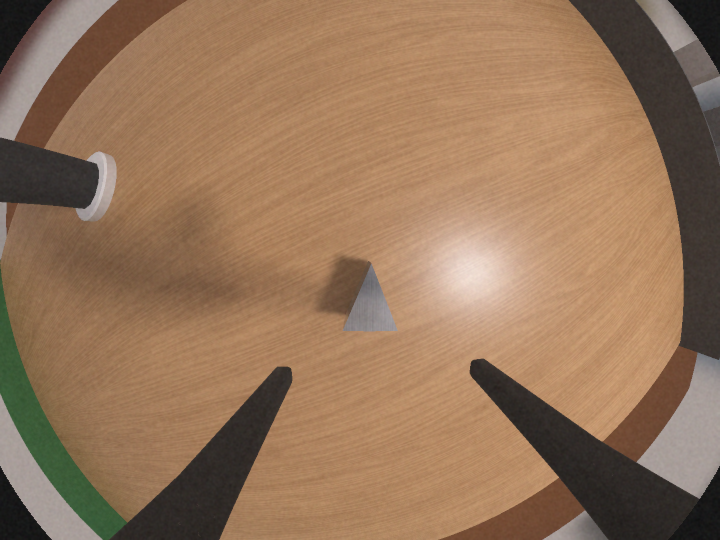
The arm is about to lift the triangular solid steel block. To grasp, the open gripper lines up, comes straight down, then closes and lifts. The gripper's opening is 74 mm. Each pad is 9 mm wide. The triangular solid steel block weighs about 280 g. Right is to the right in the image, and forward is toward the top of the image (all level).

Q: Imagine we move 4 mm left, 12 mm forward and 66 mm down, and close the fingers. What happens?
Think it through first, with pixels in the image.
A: Open fingertips: (308, 309) and (423, 307)
Their height above the table: 49 mm
Way in: clear.
Between the pads: nothing. They close 5 mm short of it.
Answer: The fingers miss it, and close on air.
